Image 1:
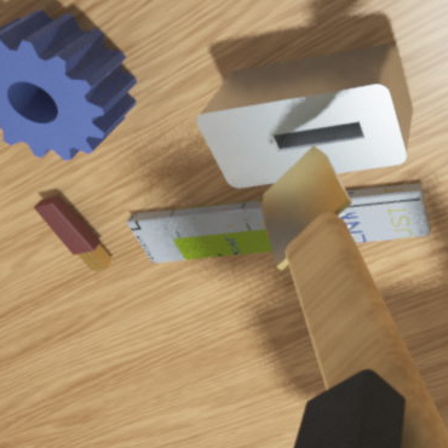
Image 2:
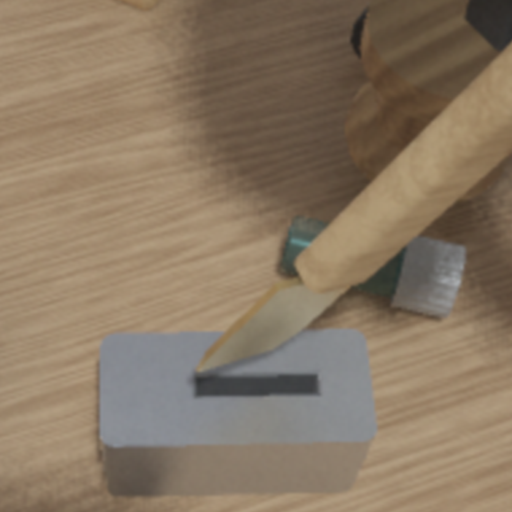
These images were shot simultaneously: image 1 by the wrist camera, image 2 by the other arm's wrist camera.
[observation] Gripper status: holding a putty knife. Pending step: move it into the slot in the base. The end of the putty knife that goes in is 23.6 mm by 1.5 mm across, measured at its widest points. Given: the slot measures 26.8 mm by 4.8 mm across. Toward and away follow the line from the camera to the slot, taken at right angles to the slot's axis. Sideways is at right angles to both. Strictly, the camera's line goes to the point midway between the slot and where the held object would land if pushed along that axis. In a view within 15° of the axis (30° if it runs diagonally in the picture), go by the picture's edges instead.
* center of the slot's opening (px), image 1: [317, 136]
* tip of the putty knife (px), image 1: [289, 170]
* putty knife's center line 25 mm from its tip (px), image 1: [306, 214]
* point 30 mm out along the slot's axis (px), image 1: [294, 195]
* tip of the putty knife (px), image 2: [235, 359]
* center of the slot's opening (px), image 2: [257, 384]
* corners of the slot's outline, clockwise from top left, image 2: [195, 375], [318, 373], [320, 393], [195, 395]
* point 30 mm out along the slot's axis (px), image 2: [269, 316]
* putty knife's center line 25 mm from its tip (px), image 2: [297, 300]
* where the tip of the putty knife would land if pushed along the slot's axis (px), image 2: [231, 390]
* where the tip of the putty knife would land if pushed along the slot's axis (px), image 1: [301, 143]
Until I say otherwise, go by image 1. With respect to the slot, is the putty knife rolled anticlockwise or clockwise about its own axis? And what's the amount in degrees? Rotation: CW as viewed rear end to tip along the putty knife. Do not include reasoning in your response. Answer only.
26 deg anticlockwise
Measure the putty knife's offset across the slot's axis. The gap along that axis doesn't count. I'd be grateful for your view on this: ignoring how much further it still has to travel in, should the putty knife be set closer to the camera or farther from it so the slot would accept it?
closer
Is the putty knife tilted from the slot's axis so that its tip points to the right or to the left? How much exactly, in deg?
19 deg left
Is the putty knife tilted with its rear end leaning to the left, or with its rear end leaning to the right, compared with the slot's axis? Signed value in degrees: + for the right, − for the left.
19
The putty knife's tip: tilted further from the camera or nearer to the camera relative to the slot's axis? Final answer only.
further
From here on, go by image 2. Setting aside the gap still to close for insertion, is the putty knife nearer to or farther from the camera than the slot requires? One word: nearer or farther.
nearer
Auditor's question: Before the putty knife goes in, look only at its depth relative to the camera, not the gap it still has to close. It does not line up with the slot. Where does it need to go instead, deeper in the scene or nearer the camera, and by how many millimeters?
Deeper in the scene, 2 mm
